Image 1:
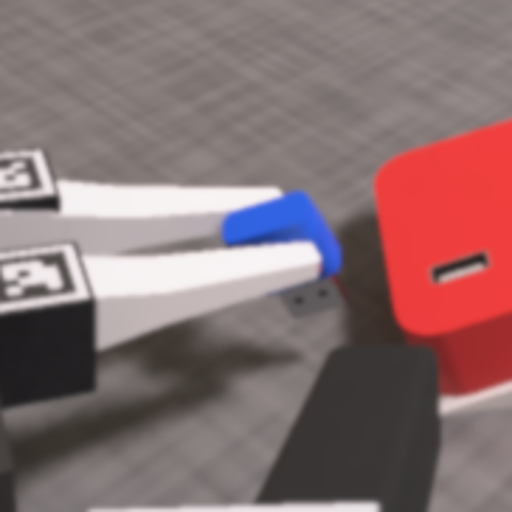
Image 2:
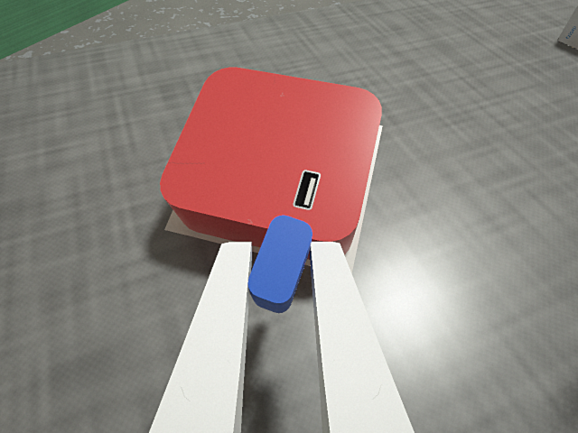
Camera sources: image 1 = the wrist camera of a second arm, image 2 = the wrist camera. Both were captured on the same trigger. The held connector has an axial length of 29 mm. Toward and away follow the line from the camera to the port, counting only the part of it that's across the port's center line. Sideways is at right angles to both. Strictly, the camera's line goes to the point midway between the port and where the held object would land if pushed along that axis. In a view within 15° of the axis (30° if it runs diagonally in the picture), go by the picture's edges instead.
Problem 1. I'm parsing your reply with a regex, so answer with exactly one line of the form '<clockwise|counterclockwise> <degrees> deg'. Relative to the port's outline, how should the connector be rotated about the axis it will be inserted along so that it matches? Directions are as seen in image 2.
counterclockwise 5 deg

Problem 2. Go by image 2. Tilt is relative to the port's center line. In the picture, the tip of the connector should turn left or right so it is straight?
right

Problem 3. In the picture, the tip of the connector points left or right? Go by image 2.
left

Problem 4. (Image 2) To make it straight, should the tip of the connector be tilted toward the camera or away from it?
The tip should be tilted 4° toward the camera.

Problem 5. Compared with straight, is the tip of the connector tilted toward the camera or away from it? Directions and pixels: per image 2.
The tip is tilted 4° away from the camera.

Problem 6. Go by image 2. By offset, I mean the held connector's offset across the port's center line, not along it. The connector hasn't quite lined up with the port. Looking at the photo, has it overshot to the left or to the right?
It has overshot to the left.

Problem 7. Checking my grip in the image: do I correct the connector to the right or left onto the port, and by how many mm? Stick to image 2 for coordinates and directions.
Right, 10 mm

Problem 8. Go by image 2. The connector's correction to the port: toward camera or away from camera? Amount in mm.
Away from camera, 29 mm.

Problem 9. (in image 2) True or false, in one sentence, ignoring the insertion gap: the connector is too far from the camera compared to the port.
False, it is not too far from the camera.

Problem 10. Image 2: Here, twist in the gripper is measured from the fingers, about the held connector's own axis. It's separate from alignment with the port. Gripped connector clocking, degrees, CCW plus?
-20°
